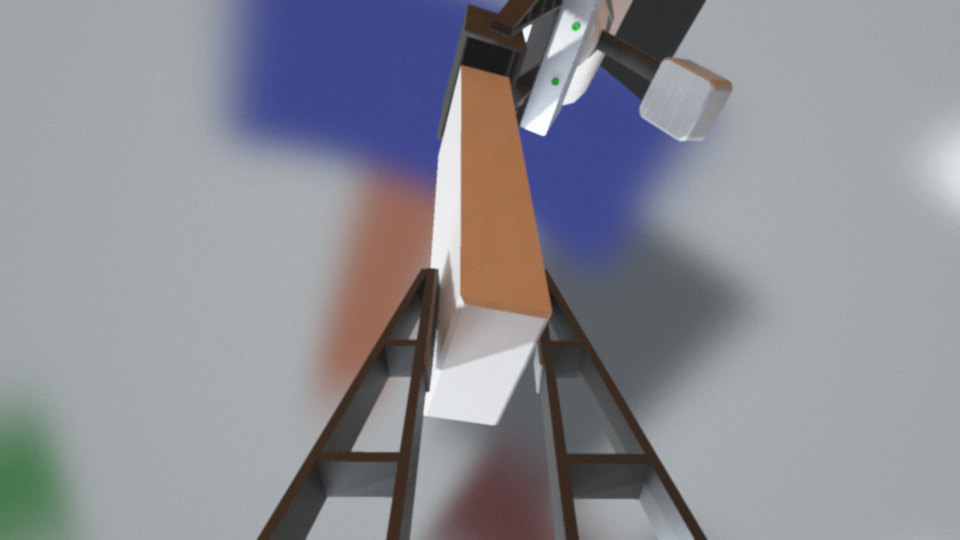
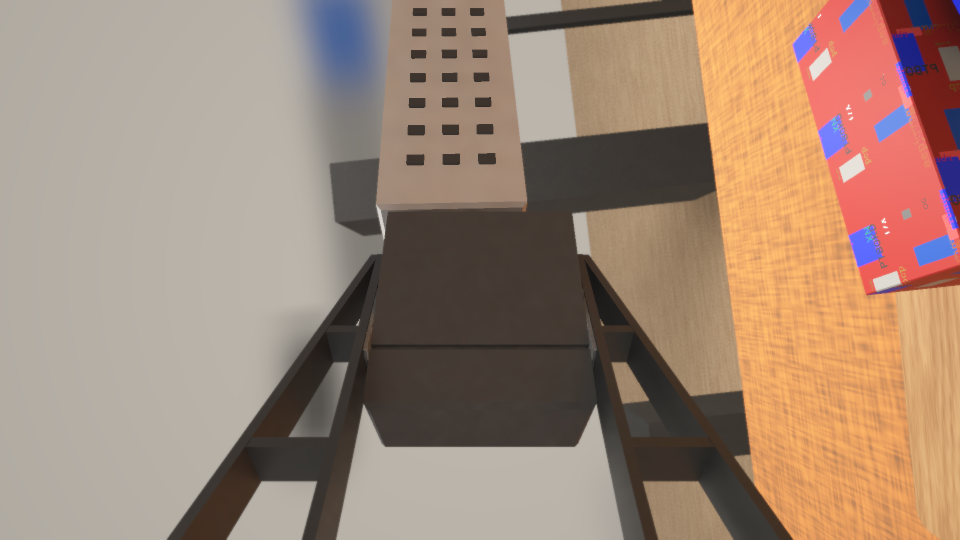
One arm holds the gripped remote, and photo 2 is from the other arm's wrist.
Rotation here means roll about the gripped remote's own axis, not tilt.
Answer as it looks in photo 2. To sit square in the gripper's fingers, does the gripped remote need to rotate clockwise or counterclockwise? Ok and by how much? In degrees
15 degrees clockwise
